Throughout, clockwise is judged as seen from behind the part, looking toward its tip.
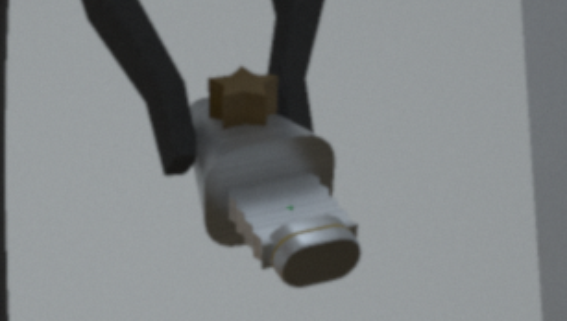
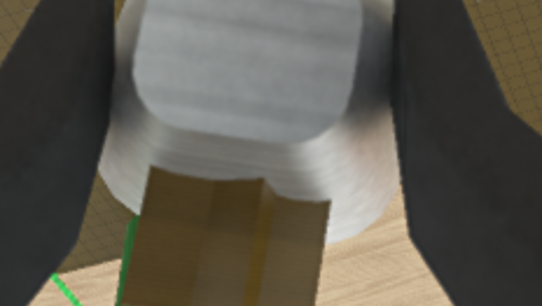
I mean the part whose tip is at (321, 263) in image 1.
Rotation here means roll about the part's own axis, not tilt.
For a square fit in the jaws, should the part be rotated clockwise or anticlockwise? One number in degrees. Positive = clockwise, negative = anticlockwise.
-9.1
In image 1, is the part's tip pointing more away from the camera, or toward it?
toward
